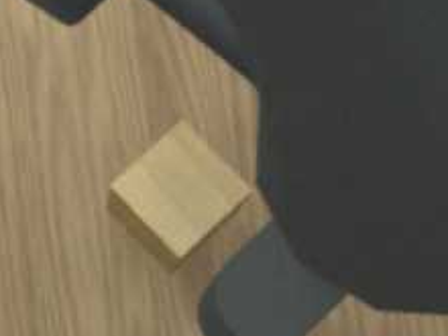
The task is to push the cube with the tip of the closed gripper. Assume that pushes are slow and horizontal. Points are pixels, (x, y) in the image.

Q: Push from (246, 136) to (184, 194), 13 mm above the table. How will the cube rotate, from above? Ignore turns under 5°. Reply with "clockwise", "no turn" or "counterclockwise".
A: no turn
